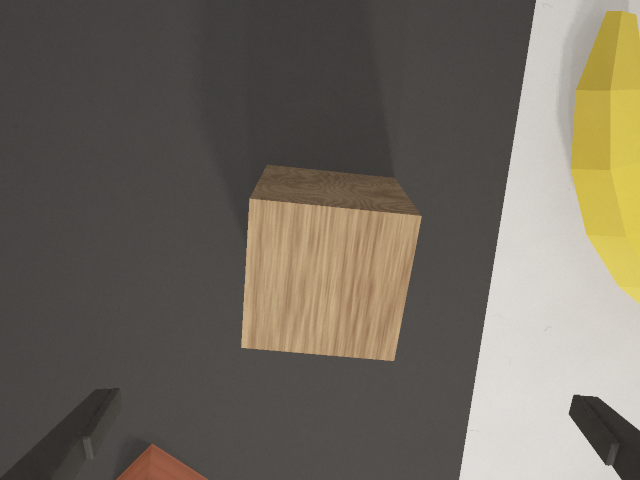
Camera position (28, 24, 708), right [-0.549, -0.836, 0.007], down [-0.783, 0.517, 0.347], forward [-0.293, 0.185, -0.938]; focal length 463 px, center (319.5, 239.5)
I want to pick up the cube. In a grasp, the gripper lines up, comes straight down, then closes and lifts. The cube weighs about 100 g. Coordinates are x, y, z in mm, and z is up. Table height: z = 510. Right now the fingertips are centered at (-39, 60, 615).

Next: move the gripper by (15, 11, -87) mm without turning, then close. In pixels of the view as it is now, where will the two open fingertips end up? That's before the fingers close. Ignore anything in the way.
(160, 245) and (424, 250)

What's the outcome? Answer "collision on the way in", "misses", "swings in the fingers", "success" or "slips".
success
